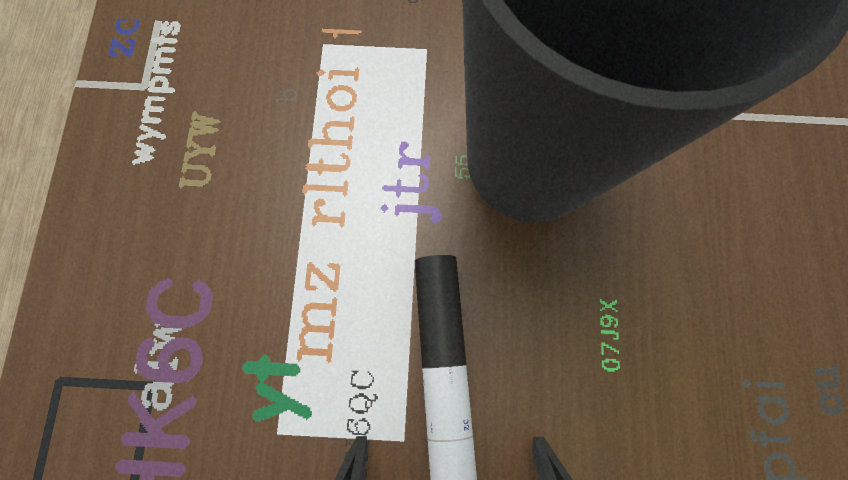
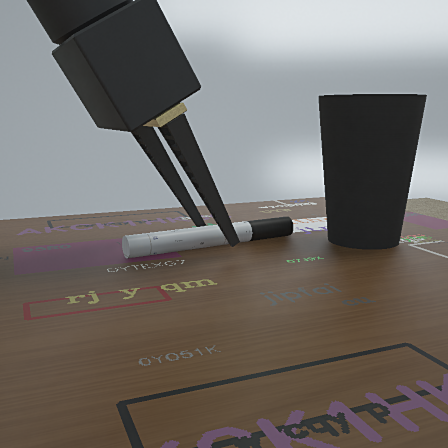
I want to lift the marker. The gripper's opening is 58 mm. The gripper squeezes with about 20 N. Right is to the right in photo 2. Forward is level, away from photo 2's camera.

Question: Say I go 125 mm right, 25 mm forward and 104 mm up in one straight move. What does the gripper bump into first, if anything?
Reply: The cup
